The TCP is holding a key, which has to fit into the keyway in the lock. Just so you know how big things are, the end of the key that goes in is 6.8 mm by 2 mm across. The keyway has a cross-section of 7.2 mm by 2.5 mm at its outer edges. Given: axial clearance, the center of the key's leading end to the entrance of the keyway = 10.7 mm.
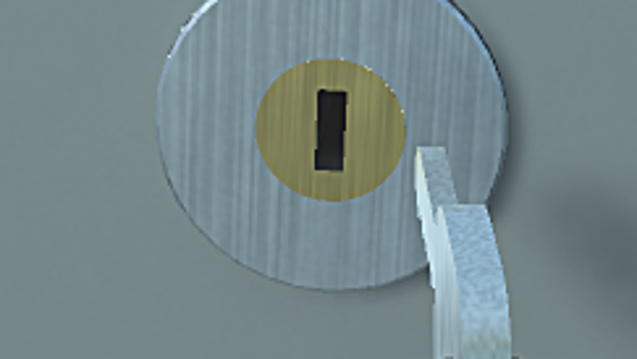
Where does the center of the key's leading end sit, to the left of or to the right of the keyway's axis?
right
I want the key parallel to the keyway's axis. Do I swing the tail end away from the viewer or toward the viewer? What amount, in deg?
toward, 5°
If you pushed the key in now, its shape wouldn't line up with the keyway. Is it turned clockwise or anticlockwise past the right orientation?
It's turned anticlockwise past it.
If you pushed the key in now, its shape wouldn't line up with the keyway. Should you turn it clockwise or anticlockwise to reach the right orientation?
Turn it clockwise.
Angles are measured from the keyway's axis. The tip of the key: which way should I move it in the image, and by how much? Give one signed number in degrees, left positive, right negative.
-8°
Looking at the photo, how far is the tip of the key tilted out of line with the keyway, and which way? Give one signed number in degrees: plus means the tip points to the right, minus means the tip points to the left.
-8°
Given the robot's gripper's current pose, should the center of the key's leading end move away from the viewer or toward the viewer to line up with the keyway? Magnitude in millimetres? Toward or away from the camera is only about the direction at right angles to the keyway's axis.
away, 1.8 mm
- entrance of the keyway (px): (330,130)
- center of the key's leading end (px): (427,169)
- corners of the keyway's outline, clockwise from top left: (318,88), (347,91), (343,171), (314,169)
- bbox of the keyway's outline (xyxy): [314, 88, 347, 171]
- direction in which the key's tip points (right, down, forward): [-0.11, -0.48, 0.87]
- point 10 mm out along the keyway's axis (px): (321,170)
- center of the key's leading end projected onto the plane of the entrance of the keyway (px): (431,126)
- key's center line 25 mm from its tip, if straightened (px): (416,288)
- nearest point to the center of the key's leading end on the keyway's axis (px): (321,173)
